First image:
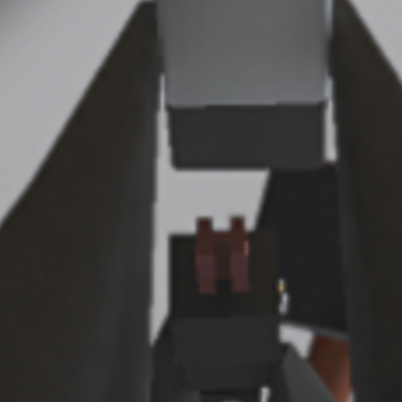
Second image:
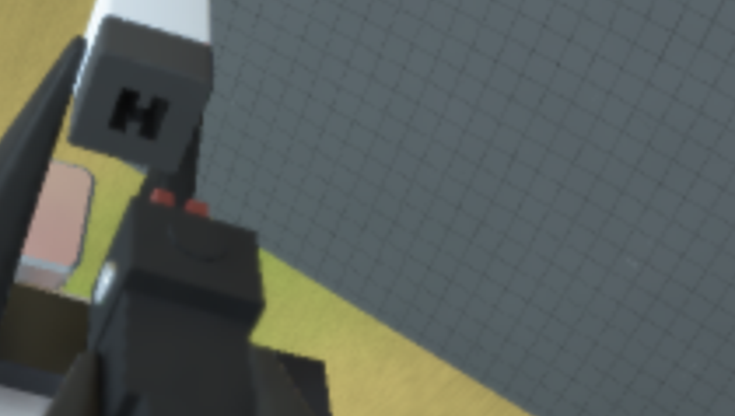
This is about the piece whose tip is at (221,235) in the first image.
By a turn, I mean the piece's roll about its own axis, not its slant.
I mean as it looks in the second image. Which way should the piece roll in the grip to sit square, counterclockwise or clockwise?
counterclockwise
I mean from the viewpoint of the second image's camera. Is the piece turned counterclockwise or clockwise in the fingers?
clockwise
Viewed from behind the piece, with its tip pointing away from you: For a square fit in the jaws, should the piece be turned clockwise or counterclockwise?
counterclockwise
